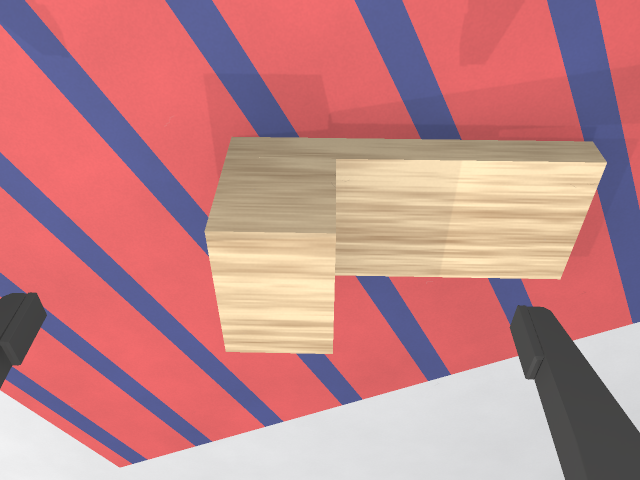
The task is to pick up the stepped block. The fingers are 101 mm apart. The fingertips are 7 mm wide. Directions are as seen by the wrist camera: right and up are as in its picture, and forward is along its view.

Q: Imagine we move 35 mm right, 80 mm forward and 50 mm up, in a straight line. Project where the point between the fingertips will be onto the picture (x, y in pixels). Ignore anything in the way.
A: (391, 142)

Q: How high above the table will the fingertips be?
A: -27 mm

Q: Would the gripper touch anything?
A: Yes.

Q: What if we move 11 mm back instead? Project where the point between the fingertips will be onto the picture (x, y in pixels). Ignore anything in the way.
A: (273, 315)

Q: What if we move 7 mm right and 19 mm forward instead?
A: (312, 299)

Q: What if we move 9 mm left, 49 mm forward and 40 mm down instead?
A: (260, 420)

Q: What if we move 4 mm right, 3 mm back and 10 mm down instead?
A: (295, 360)

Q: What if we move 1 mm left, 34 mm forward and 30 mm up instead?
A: (284, 185)

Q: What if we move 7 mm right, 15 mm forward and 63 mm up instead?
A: (310, 40)
